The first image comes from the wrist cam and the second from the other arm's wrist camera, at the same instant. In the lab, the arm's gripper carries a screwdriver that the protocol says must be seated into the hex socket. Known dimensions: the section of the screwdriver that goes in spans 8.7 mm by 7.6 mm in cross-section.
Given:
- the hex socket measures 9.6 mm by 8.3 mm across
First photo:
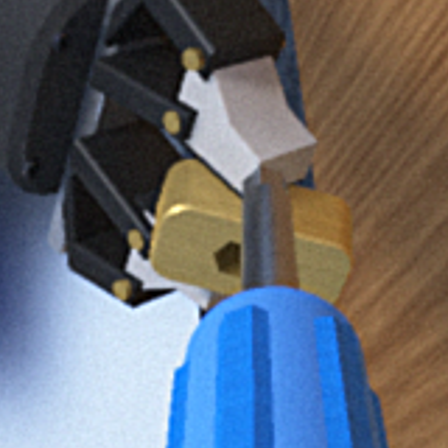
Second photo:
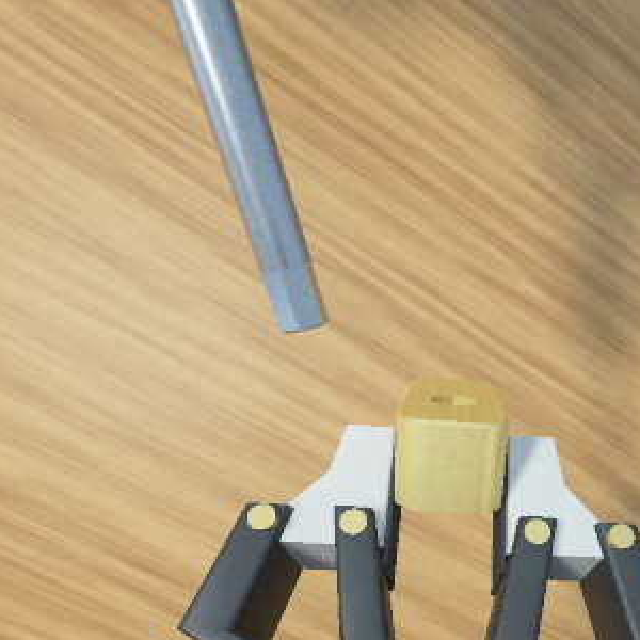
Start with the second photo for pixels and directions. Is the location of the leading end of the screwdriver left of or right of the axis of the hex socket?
Left

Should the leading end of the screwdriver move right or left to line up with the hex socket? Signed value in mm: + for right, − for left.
26.4

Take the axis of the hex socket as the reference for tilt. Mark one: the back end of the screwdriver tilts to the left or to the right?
left

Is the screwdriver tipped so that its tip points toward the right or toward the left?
Its tip points toward the right.
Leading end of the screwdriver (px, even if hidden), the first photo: (265, 187)
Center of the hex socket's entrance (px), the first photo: (236, 259)
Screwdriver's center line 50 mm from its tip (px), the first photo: (271, 309)
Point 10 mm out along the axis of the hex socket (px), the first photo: (233, 292)
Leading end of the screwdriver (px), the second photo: (306, 329)
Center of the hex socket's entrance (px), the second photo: (453, 400)
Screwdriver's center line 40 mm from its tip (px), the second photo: (214, 46)
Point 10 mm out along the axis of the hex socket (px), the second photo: (456, 346)
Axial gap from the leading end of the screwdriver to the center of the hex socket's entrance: 11.0 mm
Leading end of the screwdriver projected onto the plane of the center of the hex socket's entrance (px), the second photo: (309, 391)
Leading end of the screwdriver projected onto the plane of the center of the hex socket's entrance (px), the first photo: (267, 152)
